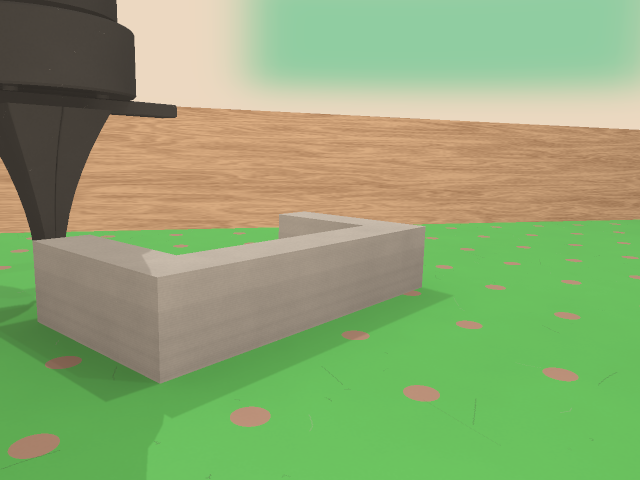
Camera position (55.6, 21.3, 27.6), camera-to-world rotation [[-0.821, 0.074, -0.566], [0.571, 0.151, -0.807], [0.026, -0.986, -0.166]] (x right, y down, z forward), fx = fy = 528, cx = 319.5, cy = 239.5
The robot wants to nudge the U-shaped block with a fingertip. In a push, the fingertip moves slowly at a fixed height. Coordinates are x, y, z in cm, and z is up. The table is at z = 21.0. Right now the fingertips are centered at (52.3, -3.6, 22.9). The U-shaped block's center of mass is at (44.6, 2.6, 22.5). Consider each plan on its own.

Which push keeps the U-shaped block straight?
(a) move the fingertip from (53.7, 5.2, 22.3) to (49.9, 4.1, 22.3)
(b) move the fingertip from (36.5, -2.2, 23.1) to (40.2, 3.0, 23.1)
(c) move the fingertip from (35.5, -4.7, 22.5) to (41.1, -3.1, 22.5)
(a)

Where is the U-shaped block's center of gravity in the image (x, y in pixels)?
(276, 272)

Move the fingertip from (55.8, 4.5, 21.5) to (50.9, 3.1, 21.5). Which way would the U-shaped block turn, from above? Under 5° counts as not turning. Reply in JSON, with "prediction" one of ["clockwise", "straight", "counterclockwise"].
{"prediction": "straight"}

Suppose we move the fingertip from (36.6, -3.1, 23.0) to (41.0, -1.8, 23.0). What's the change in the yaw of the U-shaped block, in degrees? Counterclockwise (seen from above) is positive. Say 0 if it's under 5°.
6

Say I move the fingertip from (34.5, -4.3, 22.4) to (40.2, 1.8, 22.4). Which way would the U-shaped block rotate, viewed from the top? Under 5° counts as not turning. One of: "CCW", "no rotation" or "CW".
CW

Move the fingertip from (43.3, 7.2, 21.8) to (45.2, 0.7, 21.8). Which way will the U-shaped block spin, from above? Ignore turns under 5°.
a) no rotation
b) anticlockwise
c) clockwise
a

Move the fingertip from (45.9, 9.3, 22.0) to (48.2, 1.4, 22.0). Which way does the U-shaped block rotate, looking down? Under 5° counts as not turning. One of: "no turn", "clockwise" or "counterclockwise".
clockwise

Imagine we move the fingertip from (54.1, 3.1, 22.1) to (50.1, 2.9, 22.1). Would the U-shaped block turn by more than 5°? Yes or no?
No

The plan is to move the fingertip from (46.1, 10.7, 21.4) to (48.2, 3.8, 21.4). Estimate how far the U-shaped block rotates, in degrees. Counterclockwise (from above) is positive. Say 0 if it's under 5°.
-20

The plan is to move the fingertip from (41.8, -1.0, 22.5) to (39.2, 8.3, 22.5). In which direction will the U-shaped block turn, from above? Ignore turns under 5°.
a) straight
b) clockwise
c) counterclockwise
b

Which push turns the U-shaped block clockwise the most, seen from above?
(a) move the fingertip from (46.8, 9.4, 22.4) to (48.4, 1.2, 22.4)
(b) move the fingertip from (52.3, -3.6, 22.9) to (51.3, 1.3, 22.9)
(a)

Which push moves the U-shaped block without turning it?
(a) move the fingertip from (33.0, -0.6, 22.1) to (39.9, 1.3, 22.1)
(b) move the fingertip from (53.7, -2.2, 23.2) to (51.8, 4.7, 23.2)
(a)
